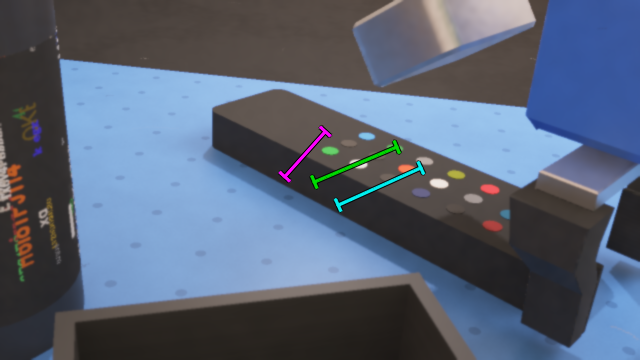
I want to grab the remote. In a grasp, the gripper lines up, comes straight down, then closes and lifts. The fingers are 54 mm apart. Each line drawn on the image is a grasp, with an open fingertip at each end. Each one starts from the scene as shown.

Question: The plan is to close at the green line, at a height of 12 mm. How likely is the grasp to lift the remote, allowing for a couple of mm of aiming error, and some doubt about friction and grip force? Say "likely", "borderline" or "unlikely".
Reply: likely

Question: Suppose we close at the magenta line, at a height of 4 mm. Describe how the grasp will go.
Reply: A finger hits the remote on the way in.
